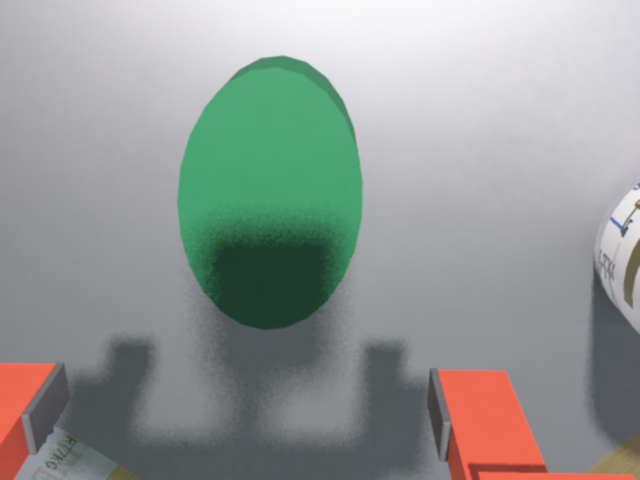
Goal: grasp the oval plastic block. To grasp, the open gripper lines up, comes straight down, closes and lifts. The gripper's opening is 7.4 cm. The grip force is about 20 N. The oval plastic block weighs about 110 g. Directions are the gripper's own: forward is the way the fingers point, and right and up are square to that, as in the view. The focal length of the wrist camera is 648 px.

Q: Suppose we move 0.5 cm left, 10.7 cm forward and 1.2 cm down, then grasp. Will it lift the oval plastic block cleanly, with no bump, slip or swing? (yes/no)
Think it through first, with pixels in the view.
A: Open fingertips: (169, 233) and (372, 235)
Their height above the table: 1.4 cm
Way in: clear.
The fingers overlap it by 1.4 cm from their tips.
Width at the pads: 5.9 cm
Once gripped, the pads press on it about 10° from head-on.
Weight: about 110 g
Center of mass: (273, 195), 1.5 cm horizontally from the middle of where it's gripped
The pads can hold that.
Answer: yes
